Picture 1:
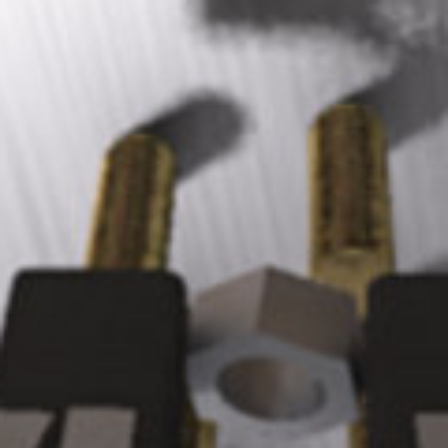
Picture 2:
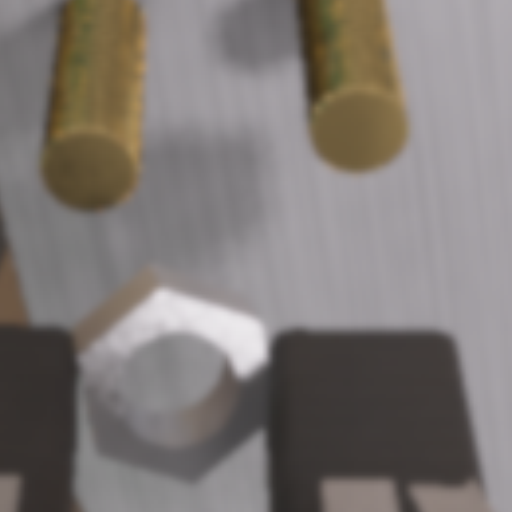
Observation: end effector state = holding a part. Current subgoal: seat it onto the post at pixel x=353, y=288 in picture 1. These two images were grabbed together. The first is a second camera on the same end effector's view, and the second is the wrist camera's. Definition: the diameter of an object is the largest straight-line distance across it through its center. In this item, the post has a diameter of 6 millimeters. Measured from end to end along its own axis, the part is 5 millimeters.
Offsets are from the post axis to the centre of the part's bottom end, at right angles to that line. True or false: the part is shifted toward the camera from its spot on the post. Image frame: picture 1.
True

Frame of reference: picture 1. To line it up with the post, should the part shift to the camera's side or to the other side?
the other side

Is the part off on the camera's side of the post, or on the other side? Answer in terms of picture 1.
the camera's side

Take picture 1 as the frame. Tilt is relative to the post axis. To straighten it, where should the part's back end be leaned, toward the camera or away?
It should be leaned toward the camera.

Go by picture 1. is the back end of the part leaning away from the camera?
yes

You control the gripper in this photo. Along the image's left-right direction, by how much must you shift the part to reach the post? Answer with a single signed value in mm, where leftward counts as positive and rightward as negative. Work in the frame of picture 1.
-4.4 mm

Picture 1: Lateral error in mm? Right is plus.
-4.4 mm

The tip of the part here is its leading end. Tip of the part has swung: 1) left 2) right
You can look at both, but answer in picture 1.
2

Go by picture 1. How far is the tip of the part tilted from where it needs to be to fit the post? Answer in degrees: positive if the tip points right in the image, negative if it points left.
+8°

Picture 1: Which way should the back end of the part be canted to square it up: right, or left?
It should be canted right.
